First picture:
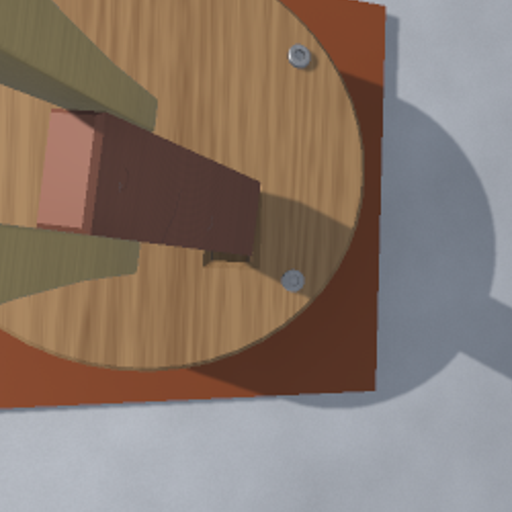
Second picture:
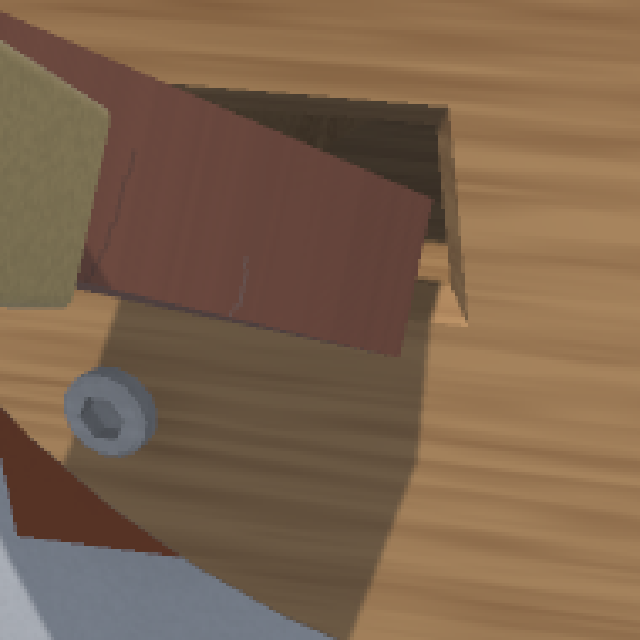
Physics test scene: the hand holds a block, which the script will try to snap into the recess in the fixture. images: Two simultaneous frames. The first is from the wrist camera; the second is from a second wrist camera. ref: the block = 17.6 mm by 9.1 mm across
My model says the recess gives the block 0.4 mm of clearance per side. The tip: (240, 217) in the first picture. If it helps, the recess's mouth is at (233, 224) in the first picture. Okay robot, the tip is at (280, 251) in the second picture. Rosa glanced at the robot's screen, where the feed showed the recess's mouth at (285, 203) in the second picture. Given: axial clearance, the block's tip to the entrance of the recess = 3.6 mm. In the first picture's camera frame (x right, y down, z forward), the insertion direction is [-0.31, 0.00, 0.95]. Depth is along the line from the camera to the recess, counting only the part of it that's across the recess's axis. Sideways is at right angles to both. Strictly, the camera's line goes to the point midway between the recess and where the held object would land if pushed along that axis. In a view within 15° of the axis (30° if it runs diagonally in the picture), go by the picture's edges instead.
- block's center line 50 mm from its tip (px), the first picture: (77, 172)
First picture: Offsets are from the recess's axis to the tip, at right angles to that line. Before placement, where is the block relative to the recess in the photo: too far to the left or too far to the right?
It's too far to the right.
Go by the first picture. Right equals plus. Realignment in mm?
-1.6 mm
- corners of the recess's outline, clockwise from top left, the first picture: (212, 185), (255, 188), (252, 262), (210, 261)
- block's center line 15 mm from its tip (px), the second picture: (145, 208)
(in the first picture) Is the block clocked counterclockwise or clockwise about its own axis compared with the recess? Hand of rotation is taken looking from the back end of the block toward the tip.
clockwise
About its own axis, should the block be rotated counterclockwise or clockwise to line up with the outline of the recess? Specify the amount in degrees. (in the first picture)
counterclockwise, 6°
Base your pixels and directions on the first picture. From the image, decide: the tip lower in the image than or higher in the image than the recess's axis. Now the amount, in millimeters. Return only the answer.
higher, 1.3 mm
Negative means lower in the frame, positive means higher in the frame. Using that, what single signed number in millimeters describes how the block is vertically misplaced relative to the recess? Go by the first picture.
+1.3 mm
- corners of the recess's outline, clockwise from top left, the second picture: (129, 108), (423, 133), (439, 296), (155, 267)
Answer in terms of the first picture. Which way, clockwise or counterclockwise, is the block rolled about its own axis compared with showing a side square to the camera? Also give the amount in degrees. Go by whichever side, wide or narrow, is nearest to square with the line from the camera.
counterclockwise, 9°
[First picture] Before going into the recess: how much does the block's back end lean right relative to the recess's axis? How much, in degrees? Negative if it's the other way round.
-29
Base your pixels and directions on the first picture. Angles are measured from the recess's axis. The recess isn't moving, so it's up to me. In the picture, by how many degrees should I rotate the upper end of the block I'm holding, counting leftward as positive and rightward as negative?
-29°
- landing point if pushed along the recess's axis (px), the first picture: (239, 219)
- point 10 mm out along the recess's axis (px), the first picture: (234, 220)
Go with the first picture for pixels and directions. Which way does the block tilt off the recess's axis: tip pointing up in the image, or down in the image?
down
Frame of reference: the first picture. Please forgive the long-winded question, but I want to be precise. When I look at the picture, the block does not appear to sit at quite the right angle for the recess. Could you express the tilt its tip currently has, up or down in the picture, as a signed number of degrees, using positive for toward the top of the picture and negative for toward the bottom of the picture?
-2°
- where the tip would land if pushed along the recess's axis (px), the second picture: (309, 230)
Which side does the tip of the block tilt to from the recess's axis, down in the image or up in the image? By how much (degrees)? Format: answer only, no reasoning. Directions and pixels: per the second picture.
down, 22°
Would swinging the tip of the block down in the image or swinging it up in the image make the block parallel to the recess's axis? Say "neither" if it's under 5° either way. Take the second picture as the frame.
up
